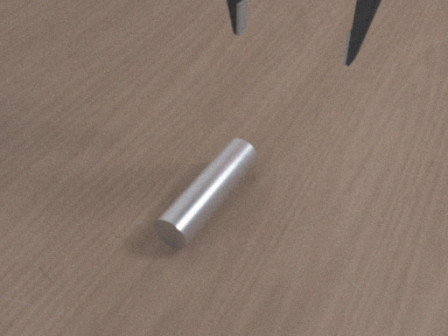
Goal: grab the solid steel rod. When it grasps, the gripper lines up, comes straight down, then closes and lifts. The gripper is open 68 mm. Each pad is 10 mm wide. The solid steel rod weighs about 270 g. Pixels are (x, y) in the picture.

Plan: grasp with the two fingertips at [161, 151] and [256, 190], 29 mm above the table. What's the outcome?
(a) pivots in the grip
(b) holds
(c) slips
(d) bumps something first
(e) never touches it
e
